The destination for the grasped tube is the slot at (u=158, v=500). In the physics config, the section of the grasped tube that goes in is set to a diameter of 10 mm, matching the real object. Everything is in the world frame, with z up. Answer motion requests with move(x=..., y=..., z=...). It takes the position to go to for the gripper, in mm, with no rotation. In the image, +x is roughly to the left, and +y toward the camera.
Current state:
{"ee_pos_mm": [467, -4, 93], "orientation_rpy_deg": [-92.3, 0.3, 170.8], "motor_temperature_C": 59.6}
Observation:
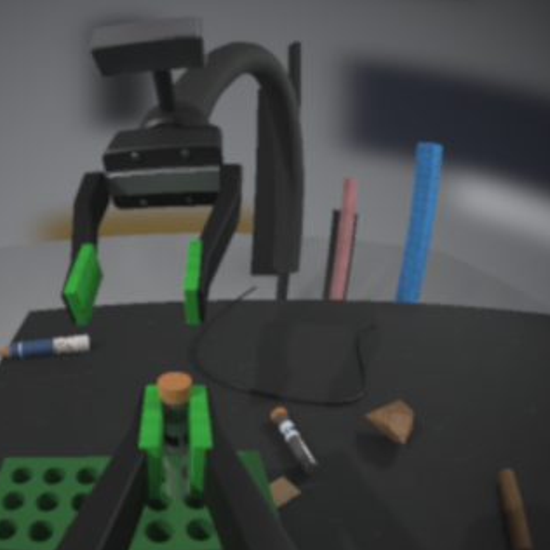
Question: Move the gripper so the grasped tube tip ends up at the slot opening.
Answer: move(x=476, y=-7, z=86)
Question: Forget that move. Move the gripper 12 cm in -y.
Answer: move(x=467, y=-124, z=93)
